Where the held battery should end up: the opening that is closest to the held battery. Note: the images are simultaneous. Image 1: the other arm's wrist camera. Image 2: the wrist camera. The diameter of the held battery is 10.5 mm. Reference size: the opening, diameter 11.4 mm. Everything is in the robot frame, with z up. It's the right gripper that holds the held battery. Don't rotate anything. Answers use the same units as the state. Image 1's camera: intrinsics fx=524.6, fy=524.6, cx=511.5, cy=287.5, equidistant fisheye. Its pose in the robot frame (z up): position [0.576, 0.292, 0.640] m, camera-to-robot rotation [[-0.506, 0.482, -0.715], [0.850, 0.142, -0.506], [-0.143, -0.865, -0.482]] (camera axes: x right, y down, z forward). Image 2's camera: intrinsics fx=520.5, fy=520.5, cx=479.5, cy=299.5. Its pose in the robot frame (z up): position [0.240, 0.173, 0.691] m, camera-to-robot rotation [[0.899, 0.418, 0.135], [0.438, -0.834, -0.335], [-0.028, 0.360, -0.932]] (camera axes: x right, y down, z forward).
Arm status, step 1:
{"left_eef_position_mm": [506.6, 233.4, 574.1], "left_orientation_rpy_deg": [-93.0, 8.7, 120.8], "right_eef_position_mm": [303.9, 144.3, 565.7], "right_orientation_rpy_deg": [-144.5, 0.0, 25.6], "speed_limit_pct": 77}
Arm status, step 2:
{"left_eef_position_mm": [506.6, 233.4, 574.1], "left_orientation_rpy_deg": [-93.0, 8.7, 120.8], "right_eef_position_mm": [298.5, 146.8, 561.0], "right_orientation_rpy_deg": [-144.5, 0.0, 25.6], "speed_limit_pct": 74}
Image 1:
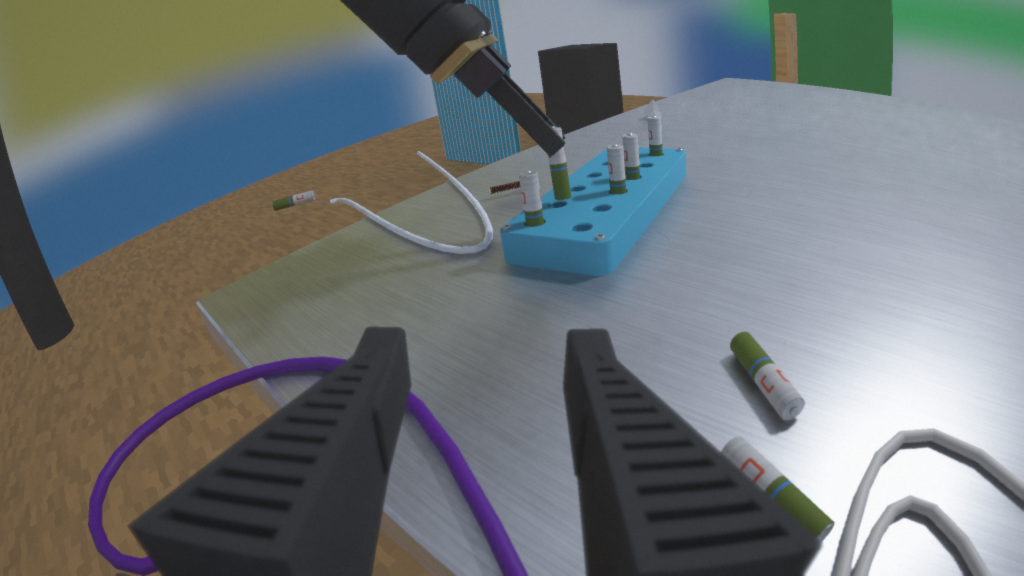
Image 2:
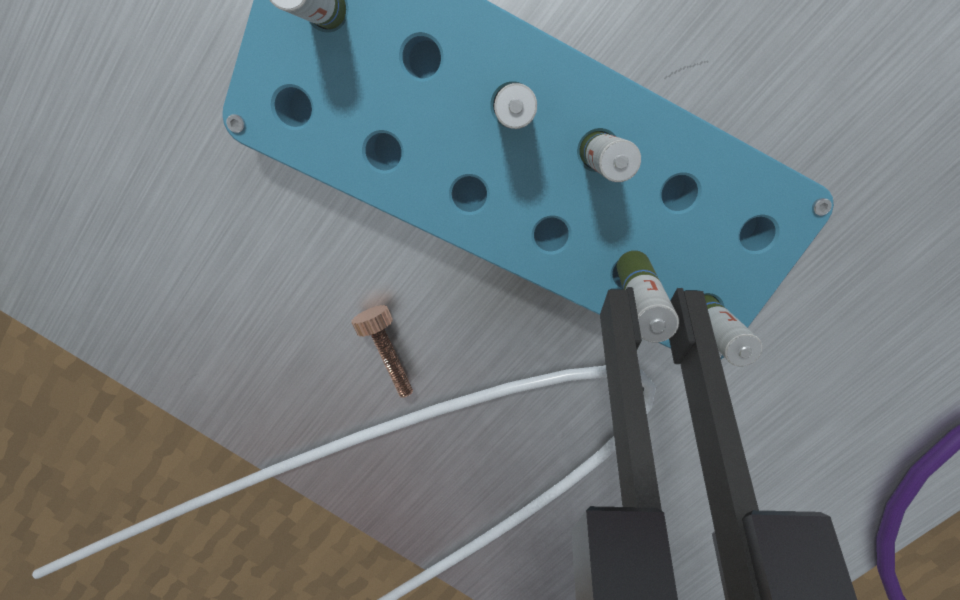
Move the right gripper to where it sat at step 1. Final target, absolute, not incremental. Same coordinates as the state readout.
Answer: [303.9, 144.3, 565.7]
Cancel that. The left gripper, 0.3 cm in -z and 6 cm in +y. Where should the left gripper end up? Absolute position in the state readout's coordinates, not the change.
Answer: [506.6, 293.4, 571.1]
